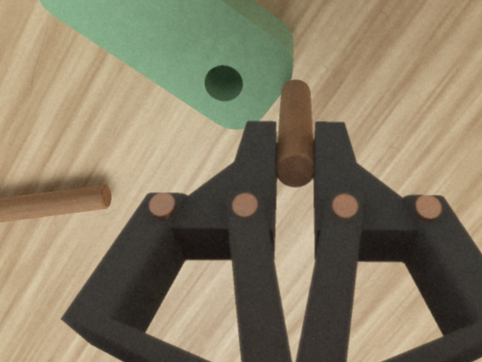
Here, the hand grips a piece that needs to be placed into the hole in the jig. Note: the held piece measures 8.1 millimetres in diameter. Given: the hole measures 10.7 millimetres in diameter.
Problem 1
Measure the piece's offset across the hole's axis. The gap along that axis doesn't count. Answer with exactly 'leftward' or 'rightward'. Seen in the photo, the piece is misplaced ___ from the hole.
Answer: rightward
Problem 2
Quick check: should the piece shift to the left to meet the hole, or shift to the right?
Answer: It should shift to the left.
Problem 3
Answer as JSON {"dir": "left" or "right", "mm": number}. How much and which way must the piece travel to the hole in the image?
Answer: {"dir": "left", "mm": 19.9}
